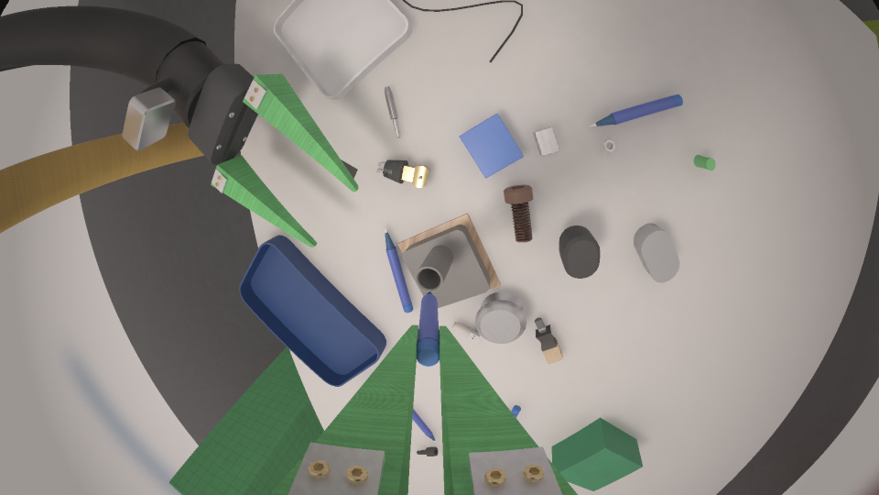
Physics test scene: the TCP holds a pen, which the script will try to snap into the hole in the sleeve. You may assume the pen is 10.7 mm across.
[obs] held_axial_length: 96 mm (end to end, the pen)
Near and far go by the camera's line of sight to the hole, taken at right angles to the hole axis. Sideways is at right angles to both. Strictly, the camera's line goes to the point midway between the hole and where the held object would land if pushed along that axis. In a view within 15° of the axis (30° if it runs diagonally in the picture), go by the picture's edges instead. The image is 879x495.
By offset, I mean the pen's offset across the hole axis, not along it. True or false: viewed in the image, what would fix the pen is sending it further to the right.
False
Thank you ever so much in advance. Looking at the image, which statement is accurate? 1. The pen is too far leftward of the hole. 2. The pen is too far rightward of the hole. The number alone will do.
2
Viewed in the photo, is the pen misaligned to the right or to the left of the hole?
Right
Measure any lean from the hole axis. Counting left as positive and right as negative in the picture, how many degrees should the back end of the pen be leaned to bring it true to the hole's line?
7.3°
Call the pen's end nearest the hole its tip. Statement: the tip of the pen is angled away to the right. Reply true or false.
false
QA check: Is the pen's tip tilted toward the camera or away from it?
The tip is tilted 16.4° away from the camera.
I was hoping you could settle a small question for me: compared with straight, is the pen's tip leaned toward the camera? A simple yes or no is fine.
No
